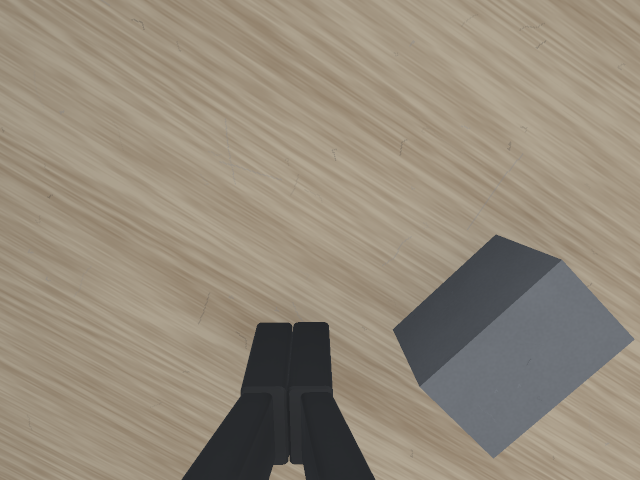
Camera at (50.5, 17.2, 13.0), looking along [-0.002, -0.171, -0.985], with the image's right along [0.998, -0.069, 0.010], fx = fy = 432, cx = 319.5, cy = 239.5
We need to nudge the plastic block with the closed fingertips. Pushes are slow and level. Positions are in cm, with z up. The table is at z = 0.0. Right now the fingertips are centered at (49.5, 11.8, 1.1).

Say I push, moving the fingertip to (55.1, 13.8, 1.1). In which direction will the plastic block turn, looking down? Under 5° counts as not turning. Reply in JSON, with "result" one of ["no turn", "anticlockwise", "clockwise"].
{"result": "clockwise"}

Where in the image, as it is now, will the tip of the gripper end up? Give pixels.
(482, 276)

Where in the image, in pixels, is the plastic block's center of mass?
(494, 333)

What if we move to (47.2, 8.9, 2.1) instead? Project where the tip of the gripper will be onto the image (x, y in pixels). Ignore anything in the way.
(217, 473)

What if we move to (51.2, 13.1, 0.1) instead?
(346, 297)
